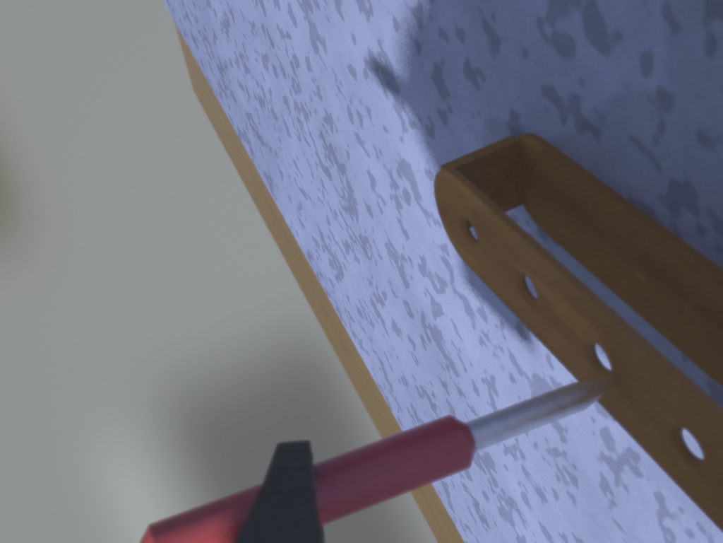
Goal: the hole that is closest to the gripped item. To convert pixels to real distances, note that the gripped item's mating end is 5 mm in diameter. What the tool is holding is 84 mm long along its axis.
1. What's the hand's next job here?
Tilt the gripped item's back end 6 deg down in the image and 6 deg away from the camera, pivoting on its tip. Move the gripped item 4.9 mm up in the image and 2.3 mm away from the camera. Then push it straight in.
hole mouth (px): (597, 359)
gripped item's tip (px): (615, 382)
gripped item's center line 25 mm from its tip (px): (492, 428)

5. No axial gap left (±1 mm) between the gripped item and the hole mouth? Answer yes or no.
yes
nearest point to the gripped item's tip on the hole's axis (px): (596, 359)
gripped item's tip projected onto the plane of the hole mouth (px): (616, 381)
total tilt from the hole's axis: 8 deg
